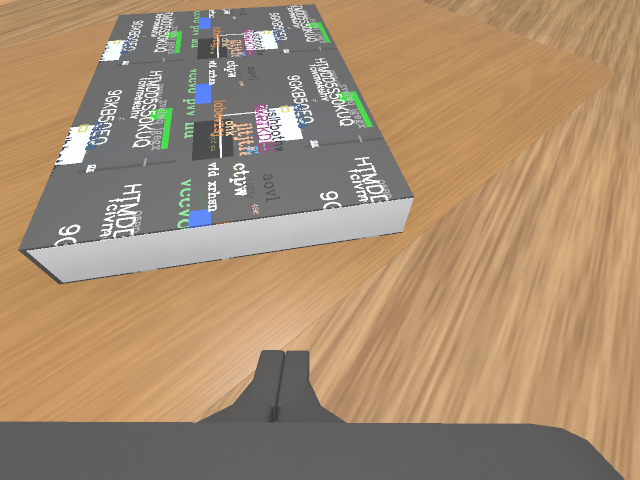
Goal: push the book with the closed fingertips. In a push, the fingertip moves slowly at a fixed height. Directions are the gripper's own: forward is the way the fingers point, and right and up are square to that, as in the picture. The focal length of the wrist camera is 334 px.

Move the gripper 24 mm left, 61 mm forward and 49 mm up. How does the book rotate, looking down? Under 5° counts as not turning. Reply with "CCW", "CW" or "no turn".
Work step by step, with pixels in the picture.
The push goes from (285, 359) to (245, 192).
In the picture, it goes mostly up.
The center of mass is at (228, 99). Projected to the push's height, it's at (229, 105).
The push's line passes through the center of mass.
Pushing up, through the center of mass, slides it with almost no turn.
Answer: no turn
